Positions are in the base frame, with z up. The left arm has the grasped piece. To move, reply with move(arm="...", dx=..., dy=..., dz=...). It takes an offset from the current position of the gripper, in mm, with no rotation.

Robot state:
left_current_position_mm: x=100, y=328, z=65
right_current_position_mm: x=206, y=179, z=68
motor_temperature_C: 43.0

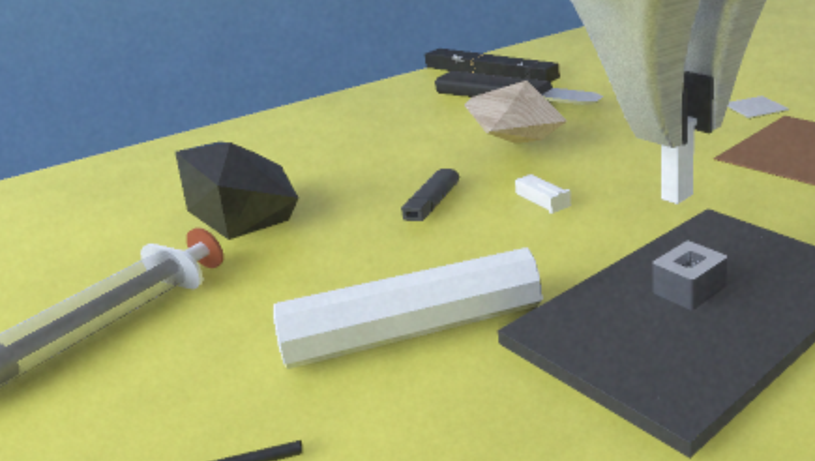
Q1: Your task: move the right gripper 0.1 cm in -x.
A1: move(arm="right", dx=-1, dy=0, dz=0)
